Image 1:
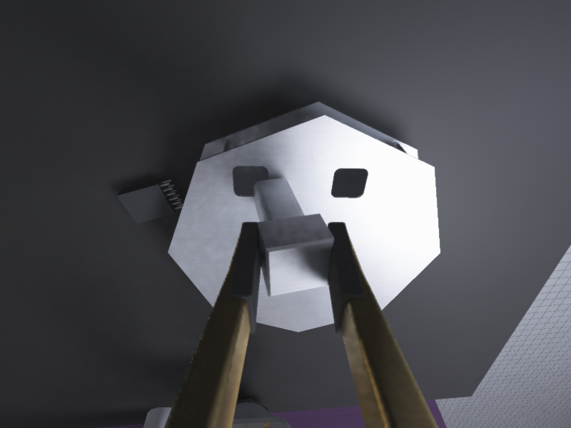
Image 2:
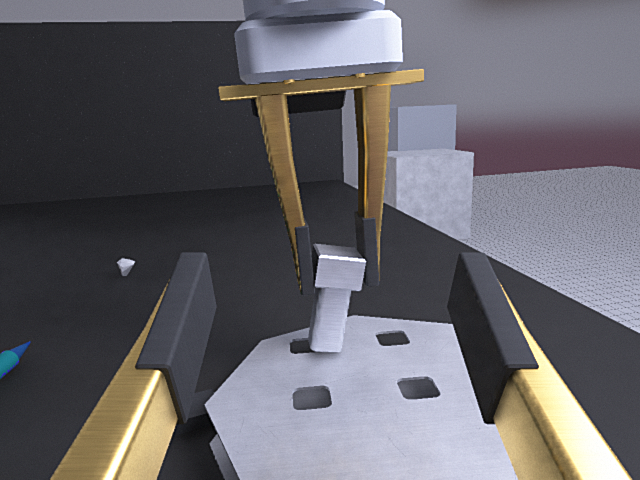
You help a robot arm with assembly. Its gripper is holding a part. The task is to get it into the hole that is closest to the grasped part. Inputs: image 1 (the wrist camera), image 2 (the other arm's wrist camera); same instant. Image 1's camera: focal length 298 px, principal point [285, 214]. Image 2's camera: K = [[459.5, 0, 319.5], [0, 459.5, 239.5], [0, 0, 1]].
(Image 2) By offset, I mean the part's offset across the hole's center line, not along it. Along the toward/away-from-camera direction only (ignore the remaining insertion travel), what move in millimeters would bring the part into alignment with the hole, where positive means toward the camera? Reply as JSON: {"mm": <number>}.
{"mm": -5.4}

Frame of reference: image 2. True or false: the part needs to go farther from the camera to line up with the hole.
True

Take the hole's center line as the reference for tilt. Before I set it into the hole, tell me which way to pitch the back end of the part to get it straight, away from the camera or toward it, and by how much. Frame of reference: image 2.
Toward the camera by 2°

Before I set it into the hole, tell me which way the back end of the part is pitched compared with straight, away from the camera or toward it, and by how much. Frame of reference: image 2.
Away from the camera by 2°

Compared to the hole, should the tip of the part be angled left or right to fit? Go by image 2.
Right.
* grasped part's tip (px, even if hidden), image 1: [271, 193]
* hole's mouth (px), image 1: [250, 181]
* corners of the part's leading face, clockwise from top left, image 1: [255, 182], [285, 178], [285, 203], [257, 207]
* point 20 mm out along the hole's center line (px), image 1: [248, 202]
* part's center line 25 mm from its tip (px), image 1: [281, 219]
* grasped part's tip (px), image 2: [324, 345]
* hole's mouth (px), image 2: [305, 345]
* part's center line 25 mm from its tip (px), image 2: [330, 306]
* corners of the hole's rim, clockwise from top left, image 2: [289, 339], [319, 336], [322, 351], [290, 354]
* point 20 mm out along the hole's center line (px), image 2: [303, 314]
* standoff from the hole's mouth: 1.7 mm
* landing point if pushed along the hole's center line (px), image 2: [324, 348]
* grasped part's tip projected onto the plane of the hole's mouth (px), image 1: [270, 191]

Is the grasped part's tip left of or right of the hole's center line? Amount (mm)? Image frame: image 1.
11.1 mm right

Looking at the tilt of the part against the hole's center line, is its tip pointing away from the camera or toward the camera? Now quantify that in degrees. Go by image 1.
1 degree away
